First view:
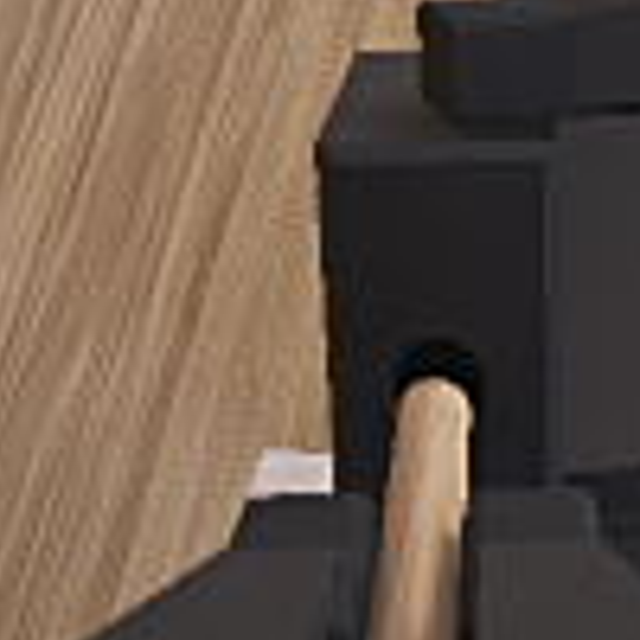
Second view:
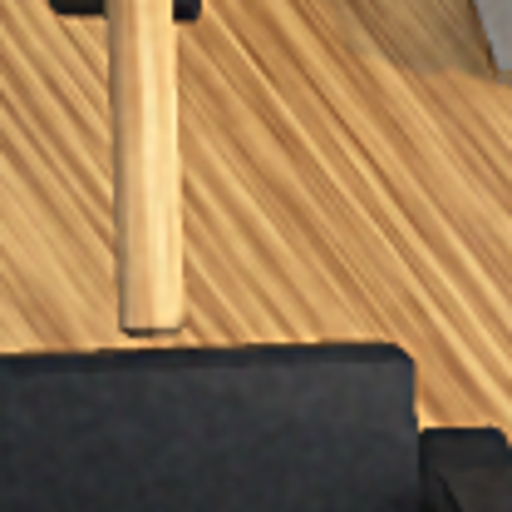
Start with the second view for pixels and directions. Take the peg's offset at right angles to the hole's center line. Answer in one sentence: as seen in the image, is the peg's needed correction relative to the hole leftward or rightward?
Its needed correction is rightward.
